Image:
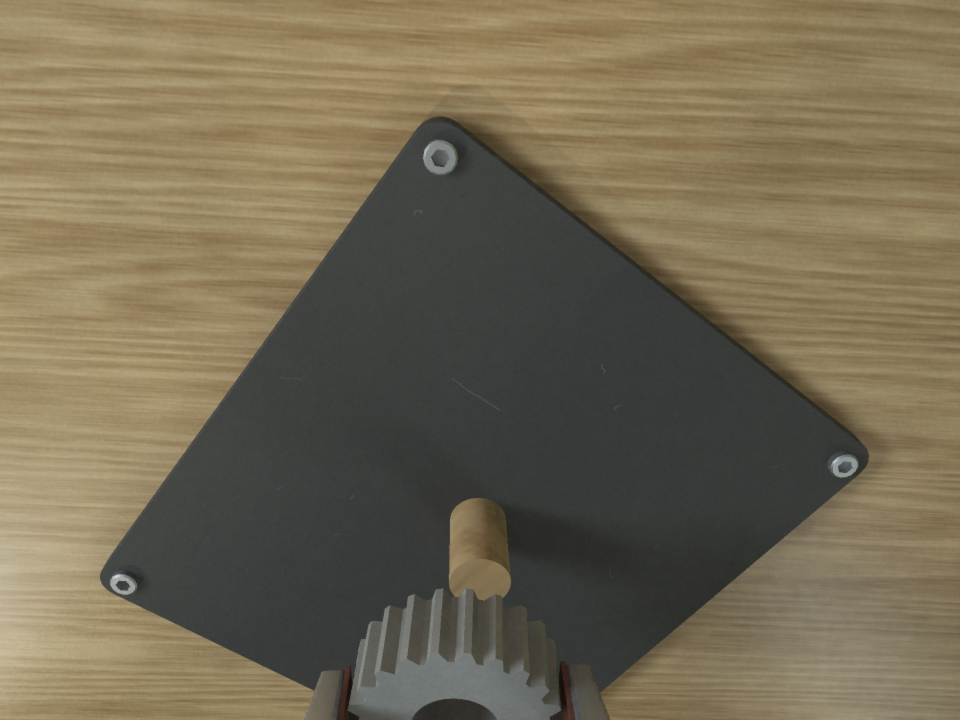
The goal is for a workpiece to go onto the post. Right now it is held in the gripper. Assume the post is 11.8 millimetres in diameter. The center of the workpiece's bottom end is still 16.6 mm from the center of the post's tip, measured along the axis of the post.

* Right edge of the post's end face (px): [510, 582]
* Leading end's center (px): [458, 661]
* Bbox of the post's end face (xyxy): [449, 559, 510, 606]
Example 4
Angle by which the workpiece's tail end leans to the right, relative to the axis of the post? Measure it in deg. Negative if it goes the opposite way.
-2
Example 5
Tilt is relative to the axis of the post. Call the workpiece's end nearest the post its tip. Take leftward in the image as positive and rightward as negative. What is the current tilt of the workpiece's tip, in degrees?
-2°
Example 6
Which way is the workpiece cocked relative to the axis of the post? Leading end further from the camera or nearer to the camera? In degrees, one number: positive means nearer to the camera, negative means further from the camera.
2
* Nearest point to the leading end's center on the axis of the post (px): [482, 651]
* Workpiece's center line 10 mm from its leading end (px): [455, 711]
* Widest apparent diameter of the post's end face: 62 px
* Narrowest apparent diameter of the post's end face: 47 px
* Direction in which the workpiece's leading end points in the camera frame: [0.01, -0.48, 0.88]
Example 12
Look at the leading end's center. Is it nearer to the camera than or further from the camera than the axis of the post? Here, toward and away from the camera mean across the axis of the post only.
Further
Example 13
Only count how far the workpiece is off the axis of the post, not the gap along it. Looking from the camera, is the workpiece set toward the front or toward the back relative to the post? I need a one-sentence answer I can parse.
It is set toward the back.
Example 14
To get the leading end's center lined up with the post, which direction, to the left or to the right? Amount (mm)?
4.2 mm right
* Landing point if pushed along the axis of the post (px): [458, 592]
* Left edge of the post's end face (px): [449, 583]
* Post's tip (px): [479, 582]
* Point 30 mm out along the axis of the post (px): [484, 718]
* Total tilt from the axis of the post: 3°
